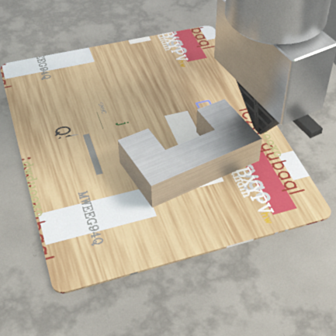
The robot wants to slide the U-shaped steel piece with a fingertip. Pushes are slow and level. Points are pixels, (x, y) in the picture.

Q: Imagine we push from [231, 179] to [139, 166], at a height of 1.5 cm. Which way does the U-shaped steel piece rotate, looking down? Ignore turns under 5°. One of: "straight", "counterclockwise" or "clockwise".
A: clockwise
